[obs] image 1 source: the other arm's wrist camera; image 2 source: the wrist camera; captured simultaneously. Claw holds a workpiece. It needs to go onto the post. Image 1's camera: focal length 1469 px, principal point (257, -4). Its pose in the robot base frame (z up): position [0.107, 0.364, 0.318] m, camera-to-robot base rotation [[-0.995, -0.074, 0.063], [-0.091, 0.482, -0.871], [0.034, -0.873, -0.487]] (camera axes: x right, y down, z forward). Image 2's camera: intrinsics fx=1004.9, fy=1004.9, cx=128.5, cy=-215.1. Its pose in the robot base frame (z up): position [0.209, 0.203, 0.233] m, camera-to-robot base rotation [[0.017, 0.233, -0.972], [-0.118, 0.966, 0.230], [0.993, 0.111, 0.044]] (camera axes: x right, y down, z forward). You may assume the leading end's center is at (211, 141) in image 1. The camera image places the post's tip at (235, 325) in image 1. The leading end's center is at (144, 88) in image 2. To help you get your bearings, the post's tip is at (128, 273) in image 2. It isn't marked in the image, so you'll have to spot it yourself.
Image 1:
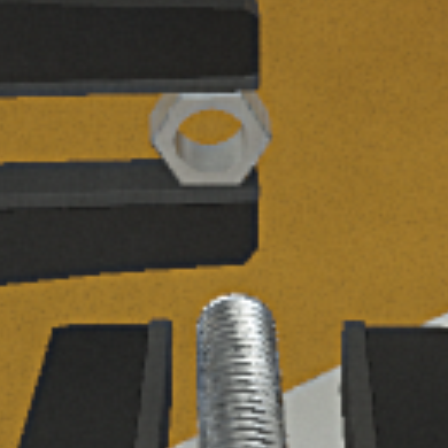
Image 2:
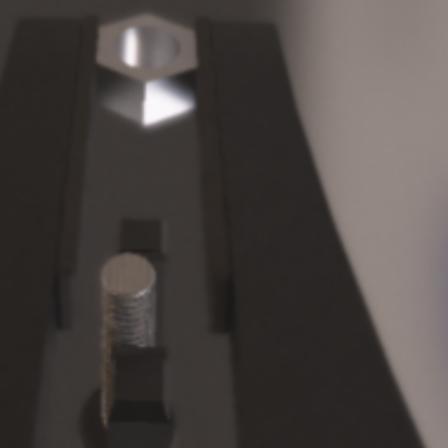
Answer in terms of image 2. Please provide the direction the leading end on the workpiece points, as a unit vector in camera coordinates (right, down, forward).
[-0.04, 0.93, 0.38]

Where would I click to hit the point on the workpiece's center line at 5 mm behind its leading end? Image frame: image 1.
(209, 114)

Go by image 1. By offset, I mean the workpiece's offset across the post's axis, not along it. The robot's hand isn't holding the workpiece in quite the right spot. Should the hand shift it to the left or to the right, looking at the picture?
It should shift it to the right.

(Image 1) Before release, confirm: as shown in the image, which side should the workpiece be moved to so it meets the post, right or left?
Right

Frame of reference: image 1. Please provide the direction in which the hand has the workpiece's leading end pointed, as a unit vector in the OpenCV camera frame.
[0.06, 0.41, -0.91]

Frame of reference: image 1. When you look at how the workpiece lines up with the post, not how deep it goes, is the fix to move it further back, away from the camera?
Yes

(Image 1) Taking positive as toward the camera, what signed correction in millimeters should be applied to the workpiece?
-1.6 mm

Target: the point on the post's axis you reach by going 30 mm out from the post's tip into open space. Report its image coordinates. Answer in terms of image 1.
(224, 135)

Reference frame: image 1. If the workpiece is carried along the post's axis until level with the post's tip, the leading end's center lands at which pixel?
(218, 307)

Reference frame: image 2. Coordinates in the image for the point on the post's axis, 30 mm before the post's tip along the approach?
(129, 45)

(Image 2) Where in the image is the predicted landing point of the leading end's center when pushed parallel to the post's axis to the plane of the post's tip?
(142, 283)

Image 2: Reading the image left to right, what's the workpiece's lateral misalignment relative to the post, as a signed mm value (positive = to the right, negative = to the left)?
+1.6 mm

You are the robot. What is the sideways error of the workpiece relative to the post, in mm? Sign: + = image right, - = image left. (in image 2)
+1.6 mm
